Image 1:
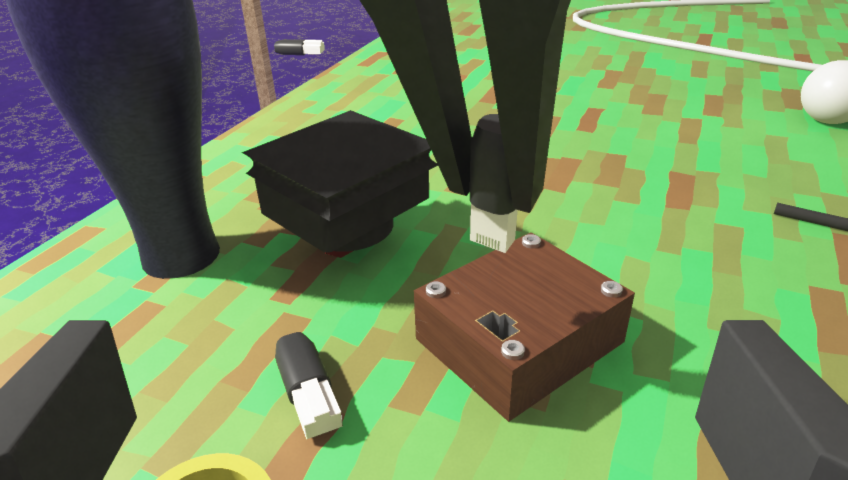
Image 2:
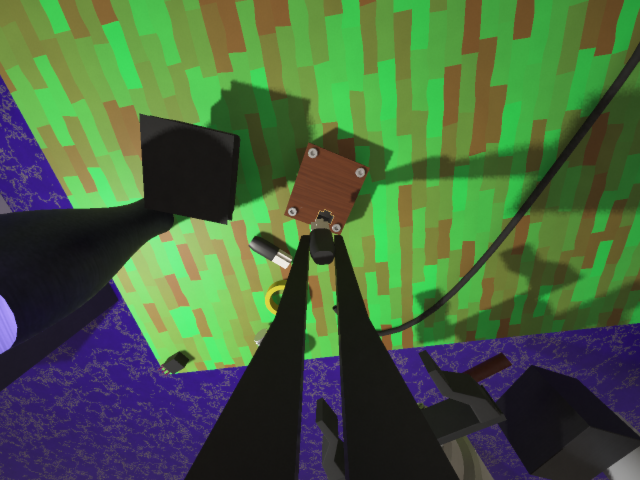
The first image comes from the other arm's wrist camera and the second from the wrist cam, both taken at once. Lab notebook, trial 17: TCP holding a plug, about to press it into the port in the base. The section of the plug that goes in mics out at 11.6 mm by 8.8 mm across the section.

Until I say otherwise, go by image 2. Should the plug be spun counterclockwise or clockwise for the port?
Clockwise
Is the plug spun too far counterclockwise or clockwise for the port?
Counterclockwise
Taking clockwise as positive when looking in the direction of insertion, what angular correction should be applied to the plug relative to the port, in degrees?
21°
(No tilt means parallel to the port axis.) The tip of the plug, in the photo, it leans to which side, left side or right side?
left
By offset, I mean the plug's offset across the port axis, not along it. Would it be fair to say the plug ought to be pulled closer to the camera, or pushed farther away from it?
pushed
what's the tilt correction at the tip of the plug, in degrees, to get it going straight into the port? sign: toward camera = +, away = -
-7°
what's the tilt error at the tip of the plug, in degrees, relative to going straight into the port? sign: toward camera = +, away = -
+7°
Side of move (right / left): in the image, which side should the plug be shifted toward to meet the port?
Right
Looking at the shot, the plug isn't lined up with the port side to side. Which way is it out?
Left
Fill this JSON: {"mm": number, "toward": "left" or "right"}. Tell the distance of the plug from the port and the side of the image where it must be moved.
{"mm": 4, "toward": "right"}
